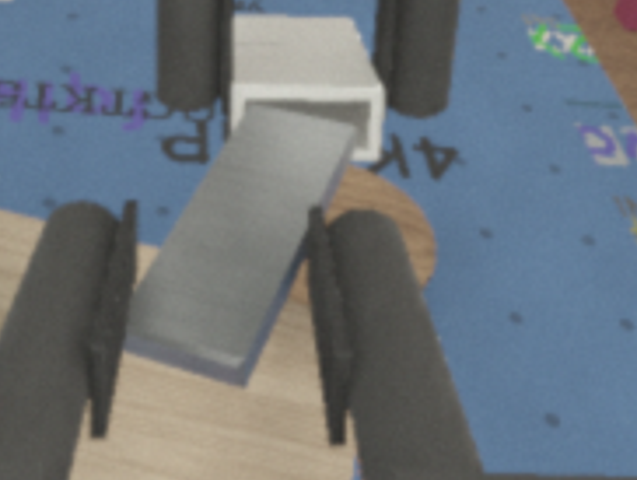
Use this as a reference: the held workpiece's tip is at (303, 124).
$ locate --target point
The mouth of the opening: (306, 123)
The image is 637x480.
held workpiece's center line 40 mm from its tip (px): (204, 307)
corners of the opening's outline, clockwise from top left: (244, 97), (371, 100), (368, 149), (242, 146)
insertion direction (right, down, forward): [0.00, -0.23, 0.97]
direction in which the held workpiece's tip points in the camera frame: [0.37, -0.51, 0.77]
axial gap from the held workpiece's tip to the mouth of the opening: 4 mm
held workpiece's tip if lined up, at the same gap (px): (308, 131)
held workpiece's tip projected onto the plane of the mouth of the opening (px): (302, 117)
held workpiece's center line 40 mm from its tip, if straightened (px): (323, 233)

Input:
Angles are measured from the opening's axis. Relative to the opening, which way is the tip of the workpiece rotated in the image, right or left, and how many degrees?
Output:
Right, 25 degrees

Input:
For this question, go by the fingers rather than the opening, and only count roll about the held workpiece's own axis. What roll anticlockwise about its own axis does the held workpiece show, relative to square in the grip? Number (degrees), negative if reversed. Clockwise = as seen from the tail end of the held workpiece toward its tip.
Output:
4

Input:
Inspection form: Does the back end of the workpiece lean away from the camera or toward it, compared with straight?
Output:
The back end leans 16° away from the camera.

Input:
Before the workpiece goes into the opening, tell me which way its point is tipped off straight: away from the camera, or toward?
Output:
Toward

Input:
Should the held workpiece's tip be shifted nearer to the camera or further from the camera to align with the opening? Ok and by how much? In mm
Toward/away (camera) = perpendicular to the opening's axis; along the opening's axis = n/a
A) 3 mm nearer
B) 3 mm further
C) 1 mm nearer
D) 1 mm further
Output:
D

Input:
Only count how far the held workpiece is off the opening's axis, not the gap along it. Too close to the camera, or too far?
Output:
Too close.
